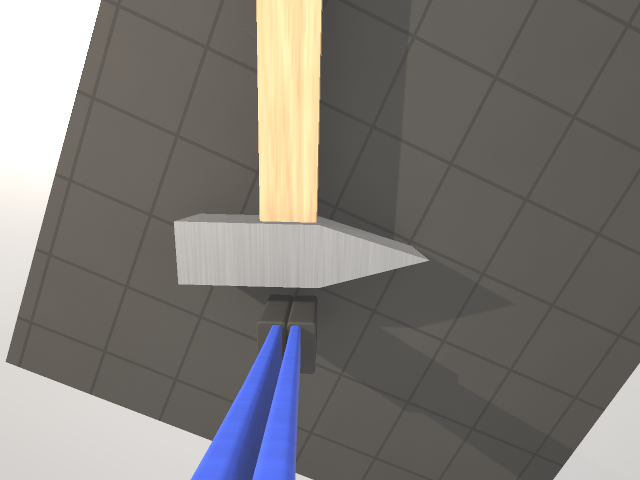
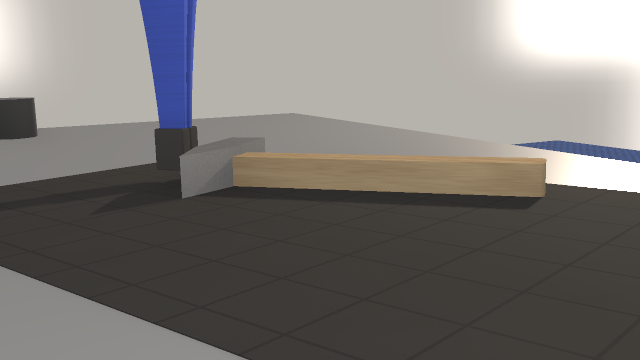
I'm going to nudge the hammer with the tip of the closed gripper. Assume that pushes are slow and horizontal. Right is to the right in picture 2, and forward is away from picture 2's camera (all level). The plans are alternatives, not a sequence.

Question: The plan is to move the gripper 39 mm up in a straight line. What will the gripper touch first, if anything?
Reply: Nothing

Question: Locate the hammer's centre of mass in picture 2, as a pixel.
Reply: (241, 163)

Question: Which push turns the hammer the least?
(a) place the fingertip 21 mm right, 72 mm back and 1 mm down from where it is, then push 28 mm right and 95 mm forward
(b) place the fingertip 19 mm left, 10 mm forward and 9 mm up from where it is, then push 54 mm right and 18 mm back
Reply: (b)

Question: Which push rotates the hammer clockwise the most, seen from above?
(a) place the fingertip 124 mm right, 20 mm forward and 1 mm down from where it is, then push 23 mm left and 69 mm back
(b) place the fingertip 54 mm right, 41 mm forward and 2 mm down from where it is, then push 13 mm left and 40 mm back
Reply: (a)

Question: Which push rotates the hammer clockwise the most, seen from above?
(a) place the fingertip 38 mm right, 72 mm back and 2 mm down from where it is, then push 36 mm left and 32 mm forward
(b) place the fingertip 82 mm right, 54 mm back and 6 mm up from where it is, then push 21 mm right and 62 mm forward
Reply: (a)

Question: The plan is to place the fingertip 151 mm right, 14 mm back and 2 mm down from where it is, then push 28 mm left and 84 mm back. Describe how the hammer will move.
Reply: It slides, and turns clockwise by about 35° (seen from above).

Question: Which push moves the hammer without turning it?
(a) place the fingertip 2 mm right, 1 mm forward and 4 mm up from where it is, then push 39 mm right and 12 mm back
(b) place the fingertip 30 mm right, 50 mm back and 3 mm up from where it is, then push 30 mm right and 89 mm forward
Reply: (a)

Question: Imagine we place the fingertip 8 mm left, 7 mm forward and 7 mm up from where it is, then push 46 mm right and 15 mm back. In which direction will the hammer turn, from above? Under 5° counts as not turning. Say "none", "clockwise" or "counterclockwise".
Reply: none
